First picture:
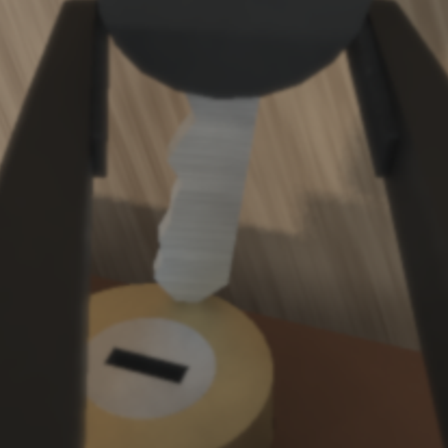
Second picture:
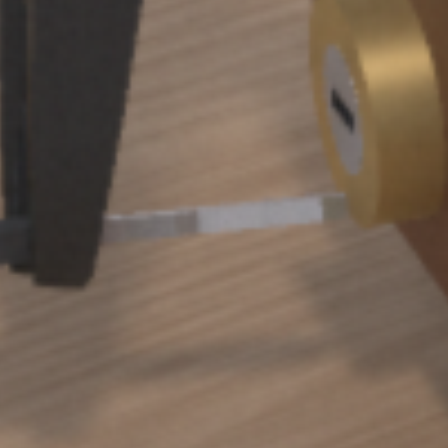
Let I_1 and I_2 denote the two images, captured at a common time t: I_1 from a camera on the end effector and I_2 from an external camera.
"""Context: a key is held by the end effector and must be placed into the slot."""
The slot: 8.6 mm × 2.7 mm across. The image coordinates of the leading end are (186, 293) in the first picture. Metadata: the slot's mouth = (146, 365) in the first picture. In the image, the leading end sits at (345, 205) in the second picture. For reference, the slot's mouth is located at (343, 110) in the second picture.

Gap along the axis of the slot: 0 mm
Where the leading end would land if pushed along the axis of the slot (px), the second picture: (349, 204)
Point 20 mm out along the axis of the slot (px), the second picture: (164, 142)
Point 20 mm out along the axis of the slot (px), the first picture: (135, 205)
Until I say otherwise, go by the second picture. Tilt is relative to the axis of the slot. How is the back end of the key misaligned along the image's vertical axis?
Tilted up
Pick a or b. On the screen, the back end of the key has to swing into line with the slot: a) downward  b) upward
a
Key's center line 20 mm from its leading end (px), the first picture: (207, 149)
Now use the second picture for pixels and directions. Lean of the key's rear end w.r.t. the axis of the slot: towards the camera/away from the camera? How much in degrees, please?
8° away
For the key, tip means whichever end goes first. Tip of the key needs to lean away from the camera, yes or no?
Yes
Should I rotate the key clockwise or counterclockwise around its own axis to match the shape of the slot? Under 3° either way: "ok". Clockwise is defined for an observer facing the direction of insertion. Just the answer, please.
Clockwise
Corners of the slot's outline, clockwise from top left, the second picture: (331, 83), (353, 114), (355, 137), (332, 106)
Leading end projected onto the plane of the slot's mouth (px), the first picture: (186, 296)
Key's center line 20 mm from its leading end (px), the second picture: (164, 224)
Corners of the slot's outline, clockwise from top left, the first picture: (114, 347), (189, 366), (180, 385), (103, 364)
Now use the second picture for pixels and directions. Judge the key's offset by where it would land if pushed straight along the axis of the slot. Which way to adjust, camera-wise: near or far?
Near.
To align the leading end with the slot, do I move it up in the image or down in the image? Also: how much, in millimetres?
10 mm up
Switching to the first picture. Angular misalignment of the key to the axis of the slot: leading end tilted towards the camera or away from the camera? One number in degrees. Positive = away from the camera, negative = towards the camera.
4
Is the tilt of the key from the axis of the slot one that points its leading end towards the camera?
No
